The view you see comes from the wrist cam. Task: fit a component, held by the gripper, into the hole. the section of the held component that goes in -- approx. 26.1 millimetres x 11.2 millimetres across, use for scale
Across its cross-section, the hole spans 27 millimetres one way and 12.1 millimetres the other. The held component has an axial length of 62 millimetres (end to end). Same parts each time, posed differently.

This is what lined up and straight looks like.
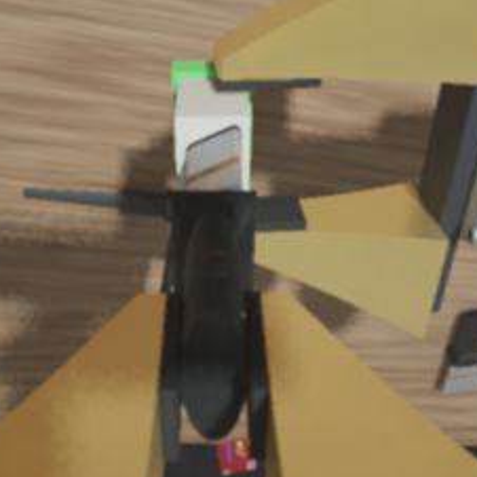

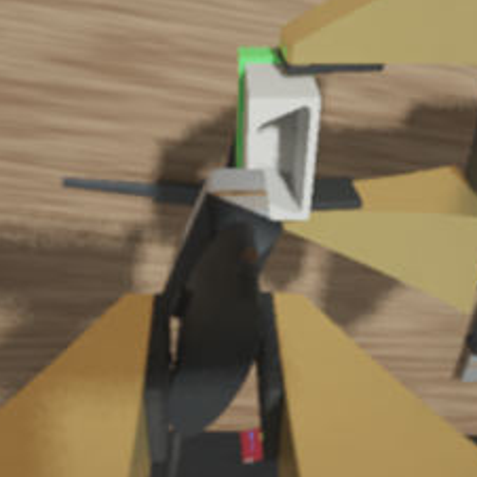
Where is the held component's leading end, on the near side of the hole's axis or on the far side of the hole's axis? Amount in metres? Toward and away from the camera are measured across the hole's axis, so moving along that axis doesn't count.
0.0045 m to the far side
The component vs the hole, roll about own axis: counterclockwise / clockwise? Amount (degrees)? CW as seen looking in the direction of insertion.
23° clockwise
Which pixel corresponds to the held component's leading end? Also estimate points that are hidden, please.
[219, 211]

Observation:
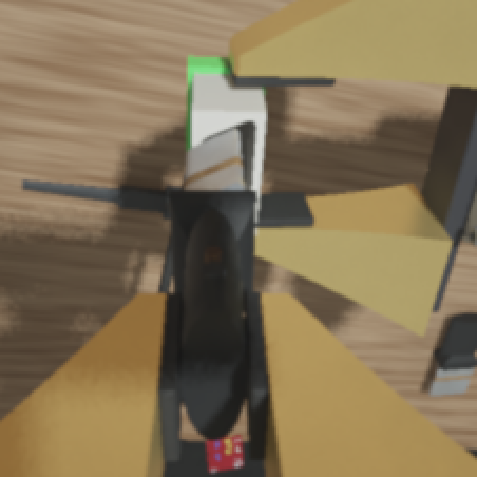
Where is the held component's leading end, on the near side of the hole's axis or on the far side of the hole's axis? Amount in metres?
0.0002 m to the near side
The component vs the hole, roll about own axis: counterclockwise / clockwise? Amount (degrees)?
2° counterclockwise
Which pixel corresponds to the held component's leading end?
[212, 184]

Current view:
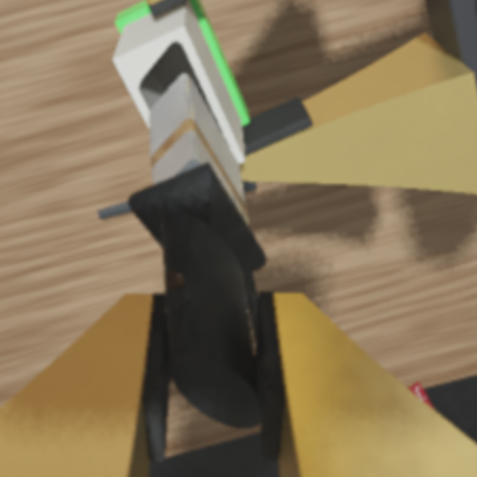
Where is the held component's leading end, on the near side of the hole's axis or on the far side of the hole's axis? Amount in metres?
0.0021 m to the far side
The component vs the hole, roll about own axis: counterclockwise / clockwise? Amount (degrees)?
1° counterclockwise
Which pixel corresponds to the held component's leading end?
[190, 130]

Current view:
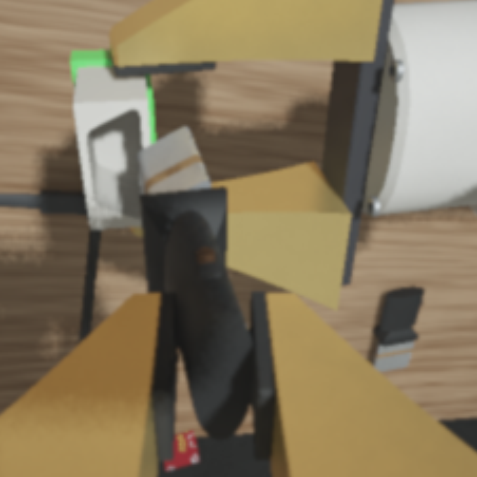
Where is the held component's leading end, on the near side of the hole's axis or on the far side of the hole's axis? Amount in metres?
0.0007 m to the far side
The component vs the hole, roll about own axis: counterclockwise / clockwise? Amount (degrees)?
0°
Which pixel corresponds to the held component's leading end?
[165, 183]

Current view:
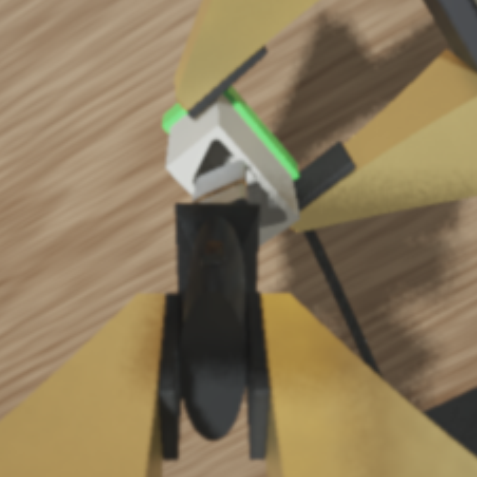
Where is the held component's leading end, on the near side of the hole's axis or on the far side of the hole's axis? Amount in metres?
0.0013 m to the far side
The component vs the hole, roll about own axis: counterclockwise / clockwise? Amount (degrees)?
40° clockwise
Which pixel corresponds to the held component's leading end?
[220, 214]

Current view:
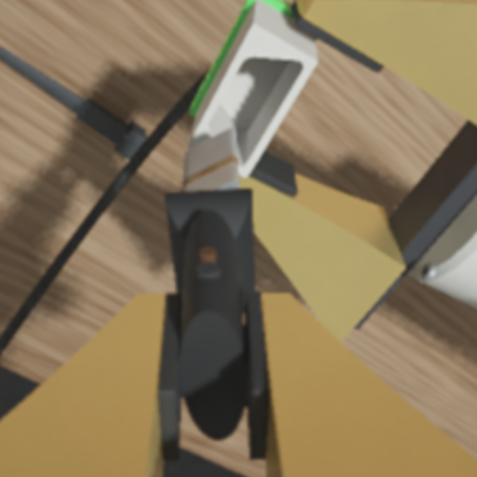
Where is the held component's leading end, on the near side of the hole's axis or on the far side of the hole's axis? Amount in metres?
0.0143 m to the far side
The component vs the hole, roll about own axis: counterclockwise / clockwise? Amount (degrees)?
31° counterclockwise
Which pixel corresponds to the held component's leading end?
[212, 184]
